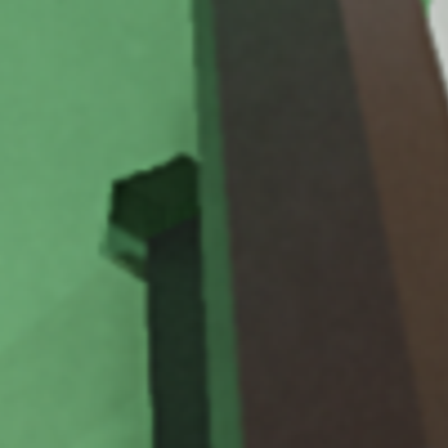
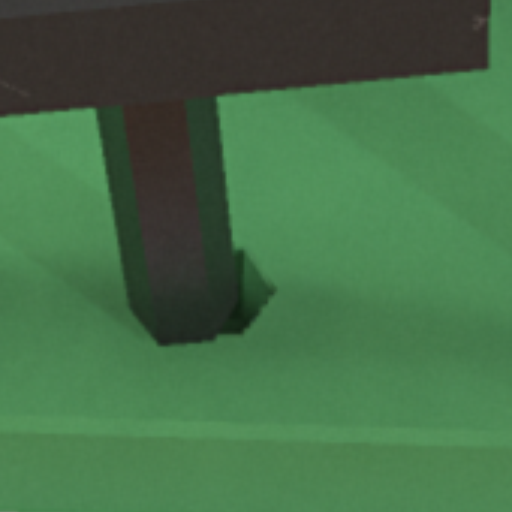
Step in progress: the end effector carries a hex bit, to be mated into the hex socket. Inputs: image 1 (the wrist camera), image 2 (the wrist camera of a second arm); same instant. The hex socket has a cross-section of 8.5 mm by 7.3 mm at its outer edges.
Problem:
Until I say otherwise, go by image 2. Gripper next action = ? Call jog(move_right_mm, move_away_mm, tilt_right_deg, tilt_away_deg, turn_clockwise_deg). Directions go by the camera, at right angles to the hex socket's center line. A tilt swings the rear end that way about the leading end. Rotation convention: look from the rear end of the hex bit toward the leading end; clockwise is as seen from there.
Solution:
jog(2.0, 1.9, 4, 1, 6)
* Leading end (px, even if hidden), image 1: [207, 262]
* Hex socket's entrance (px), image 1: [175, 225]
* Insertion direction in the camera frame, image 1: [0.02, -0.31, 0.95]
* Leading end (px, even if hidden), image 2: [184, 307]
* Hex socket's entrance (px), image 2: [212, 287]
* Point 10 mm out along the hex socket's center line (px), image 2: [213, 203]
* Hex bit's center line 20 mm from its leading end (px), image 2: [160, 137]
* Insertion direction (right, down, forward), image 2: [-0.01, 0.48, 0.88]
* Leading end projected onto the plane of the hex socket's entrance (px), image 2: [184, 310]
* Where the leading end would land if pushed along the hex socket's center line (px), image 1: [207, 258]
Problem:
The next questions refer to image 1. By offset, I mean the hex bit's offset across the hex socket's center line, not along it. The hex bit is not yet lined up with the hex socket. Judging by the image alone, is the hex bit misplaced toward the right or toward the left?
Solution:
Toward the right
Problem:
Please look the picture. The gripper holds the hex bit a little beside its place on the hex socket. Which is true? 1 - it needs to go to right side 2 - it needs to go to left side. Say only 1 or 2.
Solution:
2
